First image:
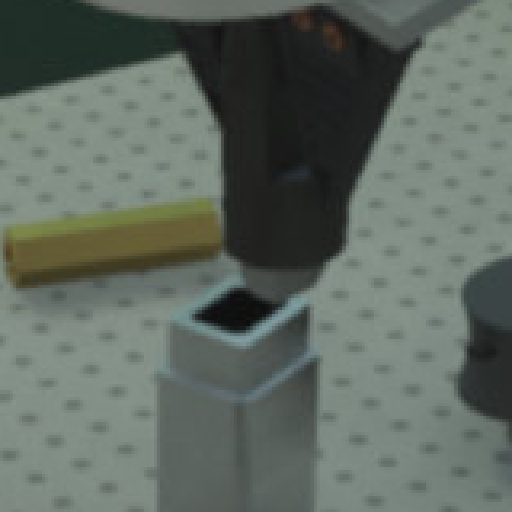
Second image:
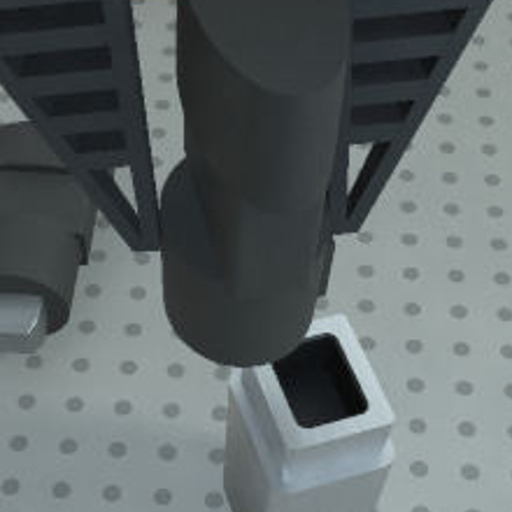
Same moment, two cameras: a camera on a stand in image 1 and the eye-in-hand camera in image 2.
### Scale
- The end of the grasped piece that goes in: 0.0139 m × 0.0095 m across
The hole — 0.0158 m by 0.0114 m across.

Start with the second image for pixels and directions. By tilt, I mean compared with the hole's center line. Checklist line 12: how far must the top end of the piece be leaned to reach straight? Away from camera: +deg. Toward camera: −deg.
1.6°
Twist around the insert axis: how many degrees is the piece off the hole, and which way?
5.4°, clockwise
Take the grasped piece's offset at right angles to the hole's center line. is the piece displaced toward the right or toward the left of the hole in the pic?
toward the left
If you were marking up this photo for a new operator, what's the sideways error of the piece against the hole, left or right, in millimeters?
Left, 14 mm
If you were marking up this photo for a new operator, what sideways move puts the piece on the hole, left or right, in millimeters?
Right, 14 mm
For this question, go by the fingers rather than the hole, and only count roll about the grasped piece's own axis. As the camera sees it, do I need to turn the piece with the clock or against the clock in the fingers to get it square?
with
